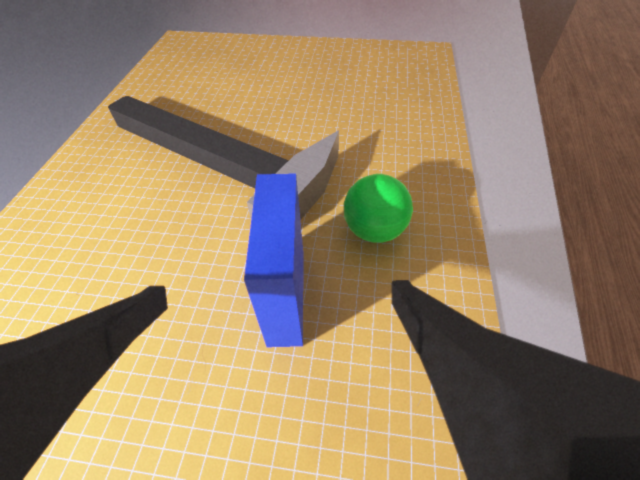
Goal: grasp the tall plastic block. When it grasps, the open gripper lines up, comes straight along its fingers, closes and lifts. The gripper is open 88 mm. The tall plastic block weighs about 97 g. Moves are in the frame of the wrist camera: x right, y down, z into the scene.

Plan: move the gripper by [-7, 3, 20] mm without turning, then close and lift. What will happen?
A finger catches its edge, and pushes it aside.
